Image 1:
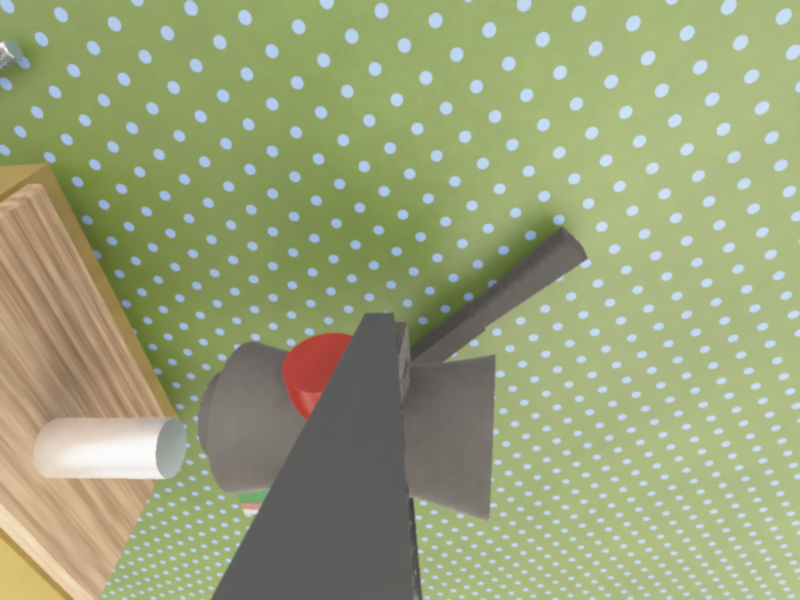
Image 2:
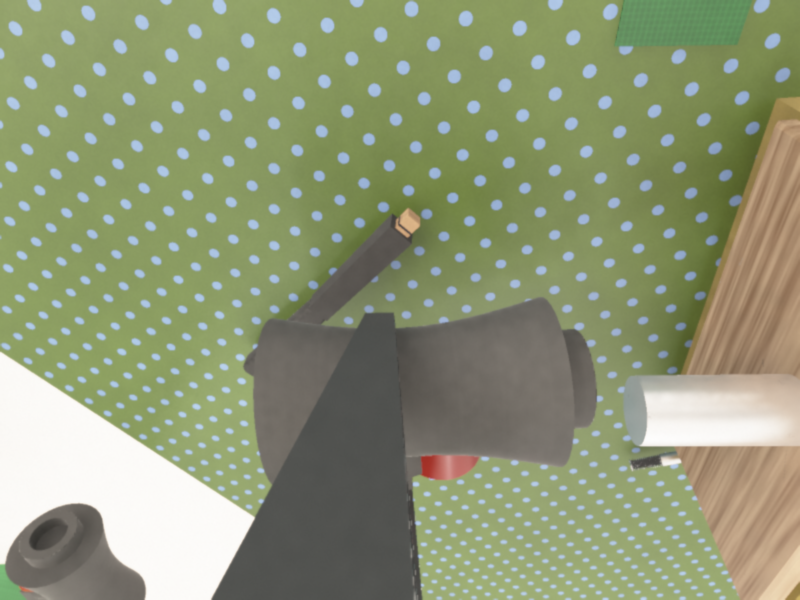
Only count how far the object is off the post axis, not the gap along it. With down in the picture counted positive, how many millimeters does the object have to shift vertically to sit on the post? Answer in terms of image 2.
8.1 mm

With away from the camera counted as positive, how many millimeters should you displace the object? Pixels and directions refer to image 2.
-8.4 mm

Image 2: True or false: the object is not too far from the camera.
False

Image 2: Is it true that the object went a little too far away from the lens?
Yes

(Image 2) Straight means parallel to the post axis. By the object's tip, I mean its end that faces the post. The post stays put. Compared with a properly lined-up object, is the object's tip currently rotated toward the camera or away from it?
The tip is rotated 4° away from the camera.

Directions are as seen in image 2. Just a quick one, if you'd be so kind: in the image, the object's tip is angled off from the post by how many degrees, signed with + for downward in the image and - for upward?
-4°
